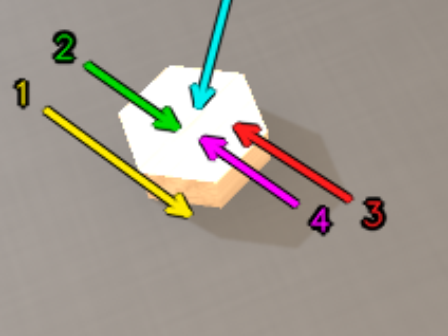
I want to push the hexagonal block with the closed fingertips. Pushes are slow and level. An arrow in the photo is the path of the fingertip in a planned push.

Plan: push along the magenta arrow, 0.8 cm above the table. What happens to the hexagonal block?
It slides along with almost no turn.
